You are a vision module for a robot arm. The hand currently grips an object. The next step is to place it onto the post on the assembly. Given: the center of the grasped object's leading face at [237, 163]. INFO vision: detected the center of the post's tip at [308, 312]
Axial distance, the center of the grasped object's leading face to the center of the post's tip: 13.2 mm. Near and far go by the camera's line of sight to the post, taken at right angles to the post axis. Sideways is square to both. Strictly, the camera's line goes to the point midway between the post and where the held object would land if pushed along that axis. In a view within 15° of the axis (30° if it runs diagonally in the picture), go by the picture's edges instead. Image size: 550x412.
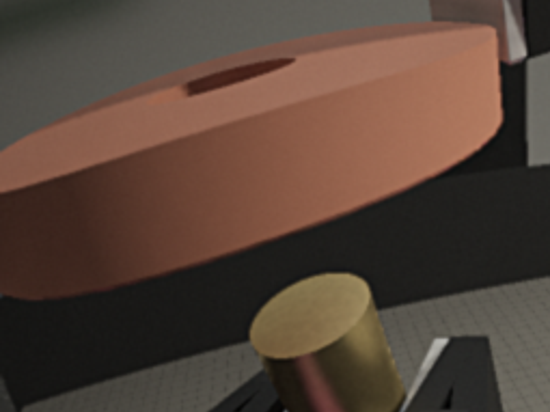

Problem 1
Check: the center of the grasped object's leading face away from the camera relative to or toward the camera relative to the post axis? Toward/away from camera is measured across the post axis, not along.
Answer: Away

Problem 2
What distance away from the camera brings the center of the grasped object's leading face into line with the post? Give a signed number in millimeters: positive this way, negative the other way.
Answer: -1.2

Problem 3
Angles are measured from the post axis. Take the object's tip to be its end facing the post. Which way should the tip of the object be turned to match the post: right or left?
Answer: Right

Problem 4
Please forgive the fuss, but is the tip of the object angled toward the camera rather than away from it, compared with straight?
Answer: Yes

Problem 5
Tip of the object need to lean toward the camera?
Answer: No

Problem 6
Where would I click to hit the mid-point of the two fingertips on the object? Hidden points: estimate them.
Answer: [239, 147]

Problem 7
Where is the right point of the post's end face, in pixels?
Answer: [366, 285]

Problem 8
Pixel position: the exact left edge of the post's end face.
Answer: [251, 341]

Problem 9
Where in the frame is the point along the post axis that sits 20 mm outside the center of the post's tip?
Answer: [223, 73]

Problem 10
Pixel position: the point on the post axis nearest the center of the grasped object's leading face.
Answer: [252, 163]

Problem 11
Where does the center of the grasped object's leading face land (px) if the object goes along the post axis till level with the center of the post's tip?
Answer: [294, 310]

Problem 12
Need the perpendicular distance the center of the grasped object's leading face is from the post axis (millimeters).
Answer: 1.6
